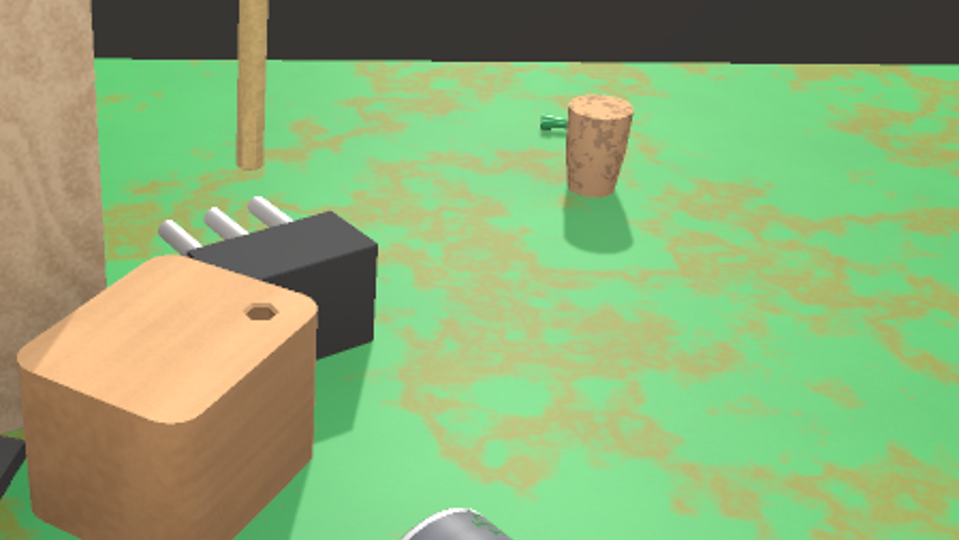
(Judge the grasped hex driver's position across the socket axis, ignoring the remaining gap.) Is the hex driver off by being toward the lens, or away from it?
Away from the lens, 1.4 mm.
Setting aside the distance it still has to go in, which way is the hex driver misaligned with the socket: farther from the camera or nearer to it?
Farther
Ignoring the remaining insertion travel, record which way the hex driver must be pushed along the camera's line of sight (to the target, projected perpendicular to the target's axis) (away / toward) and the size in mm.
Toward, 1.4 mm
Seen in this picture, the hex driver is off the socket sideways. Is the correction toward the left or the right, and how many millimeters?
Toward the right, 2.1 mm
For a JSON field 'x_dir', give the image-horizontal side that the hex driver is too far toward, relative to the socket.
left
